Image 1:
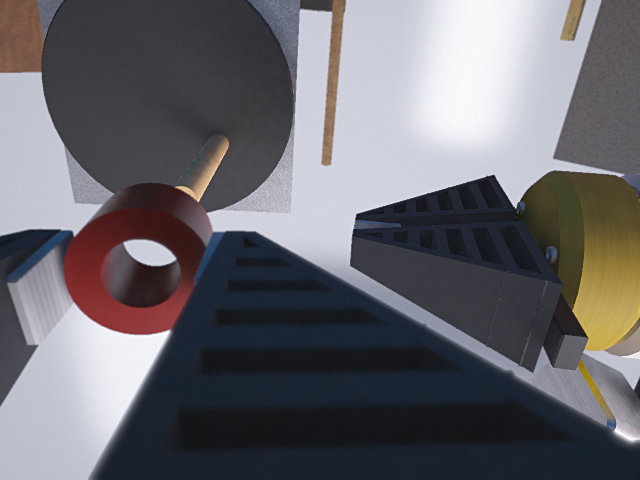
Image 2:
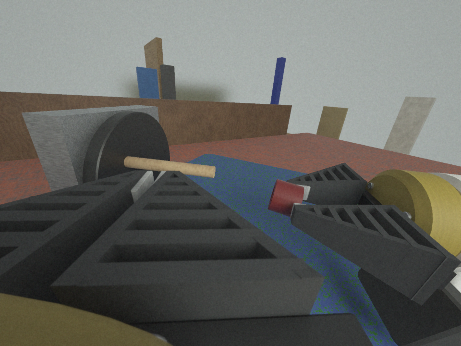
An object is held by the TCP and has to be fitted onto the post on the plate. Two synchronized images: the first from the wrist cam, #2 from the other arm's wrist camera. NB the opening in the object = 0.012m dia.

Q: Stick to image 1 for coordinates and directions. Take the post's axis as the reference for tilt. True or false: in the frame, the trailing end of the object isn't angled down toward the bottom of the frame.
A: True

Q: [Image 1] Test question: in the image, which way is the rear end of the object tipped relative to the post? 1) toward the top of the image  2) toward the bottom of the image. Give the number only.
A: 1

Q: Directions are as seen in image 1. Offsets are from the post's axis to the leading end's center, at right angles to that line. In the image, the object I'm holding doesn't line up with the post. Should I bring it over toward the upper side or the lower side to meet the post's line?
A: lower

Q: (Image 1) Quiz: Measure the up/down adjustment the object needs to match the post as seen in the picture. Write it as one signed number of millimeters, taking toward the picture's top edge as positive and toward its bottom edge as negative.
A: -8.6 mm

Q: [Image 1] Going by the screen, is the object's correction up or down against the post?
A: The correction is down on the screen.

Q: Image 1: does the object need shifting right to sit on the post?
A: no

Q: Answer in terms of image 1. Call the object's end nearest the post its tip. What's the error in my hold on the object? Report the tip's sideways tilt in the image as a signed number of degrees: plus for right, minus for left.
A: -10°

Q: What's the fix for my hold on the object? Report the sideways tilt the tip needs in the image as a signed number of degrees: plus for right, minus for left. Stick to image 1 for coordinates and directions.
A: 10°
